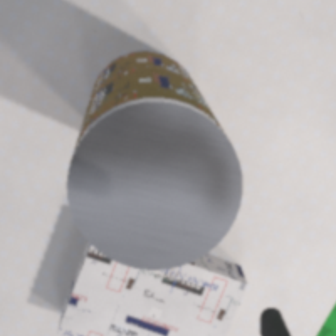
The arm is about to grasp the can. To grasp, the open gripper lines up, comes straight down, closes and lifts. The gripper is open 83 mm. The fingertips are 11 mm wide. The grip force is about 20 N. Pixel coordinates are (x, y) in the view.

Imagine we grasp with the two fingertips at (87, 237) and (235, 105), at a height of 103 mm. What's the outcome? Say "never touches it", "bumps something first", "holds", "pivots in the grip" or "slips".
holds
